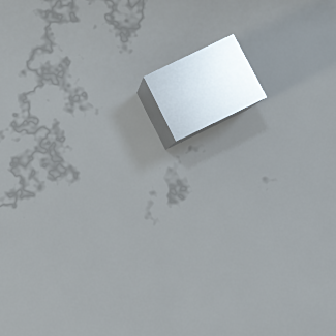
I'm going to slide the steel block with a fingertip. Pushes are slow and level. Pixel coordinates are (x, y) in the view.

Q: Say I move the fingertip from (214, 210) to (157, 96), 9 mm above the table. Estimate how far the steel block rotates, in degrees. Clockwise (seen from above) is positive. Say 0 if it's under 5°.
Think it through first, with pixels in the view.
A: In the view, it goes mostly up.
The center of mass is at (197, 94).
The push's line passes left of the center of mass.
Pushing up, left of the center of mass, turns it clockwise.
Answer: 32
